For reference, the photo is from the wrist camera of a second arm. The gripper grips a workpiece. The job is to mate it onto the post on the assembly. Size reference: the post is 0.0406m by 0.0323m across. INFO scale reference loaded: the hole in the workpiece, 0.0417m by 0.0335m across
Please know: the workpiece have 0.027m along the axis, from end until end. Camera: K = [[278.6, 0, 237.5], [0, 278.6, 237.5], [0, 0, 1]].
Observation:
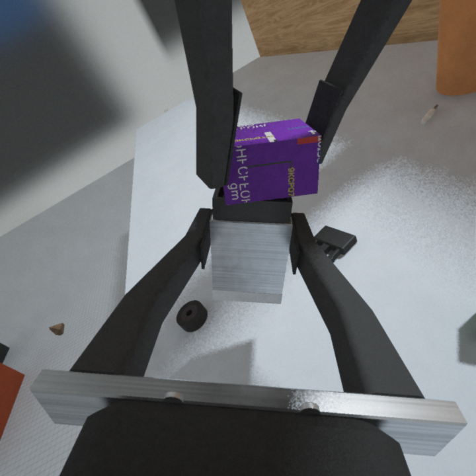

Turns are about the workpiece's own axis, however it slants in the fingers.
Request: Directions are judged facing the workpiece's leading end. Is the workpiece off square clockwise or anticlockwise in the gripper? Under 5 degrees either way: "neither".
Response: anticlockwise

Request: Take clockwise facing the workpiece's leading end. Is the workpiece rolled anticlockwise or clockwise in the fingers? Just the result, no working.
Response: anticlockwise

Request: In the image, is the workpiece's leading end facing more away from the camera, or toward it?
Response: away
